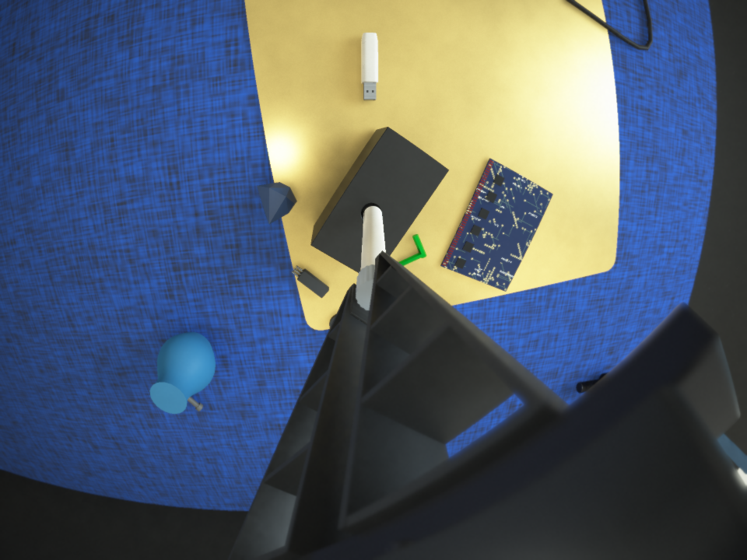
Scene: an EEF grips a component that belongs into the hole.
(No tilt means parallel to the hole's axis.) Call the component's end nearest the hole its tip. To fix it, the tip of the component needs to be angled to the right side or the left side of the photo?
It needs to be angled to the left side.
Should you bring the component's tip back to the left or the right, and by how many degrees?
The left, 6°
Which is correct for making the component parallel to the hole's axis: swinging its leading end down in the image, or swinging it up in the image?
down
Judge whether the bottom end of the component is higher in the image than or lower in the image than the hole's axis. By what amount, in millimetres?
higher, 0.6 mm
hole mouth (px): (371, 213)
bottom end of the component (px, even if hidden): (372, 214)
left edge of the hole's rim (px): (361, 213)
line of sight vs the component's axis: 18°
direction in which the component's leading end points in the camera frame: [-0.01, -0.48, 0.88]
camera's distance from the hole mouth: 20.9 cm
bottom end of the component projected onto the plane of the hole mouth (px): (371, 212)
